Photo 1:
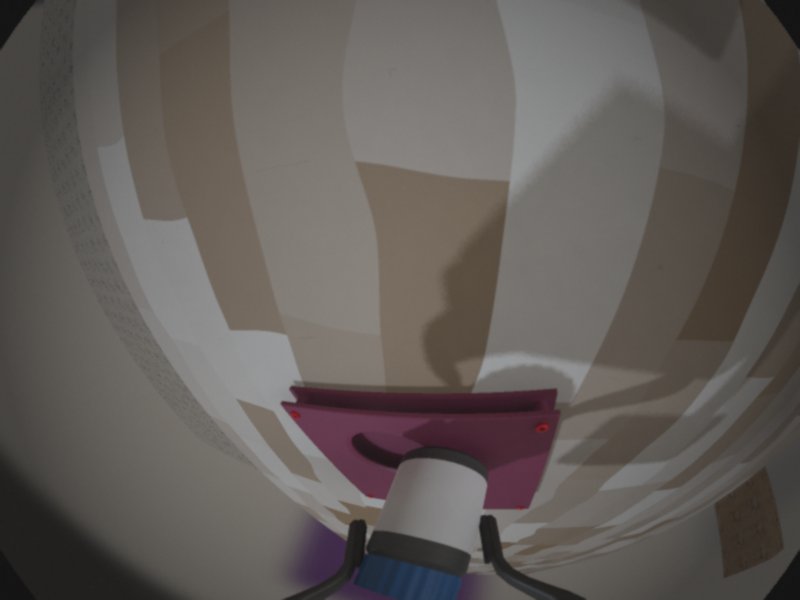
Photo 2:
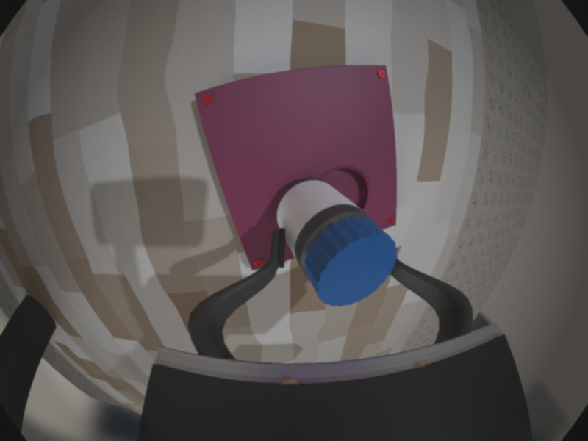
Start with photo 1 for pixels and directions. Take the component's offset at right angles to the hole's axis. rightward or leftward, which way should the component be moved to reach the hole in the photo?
leftward
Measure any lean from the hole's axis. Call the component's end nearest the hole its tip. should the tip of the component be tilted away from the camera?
no
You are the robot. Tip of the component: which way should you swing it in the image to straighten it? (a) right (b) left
b
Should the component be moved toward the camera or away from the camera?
away from the camera
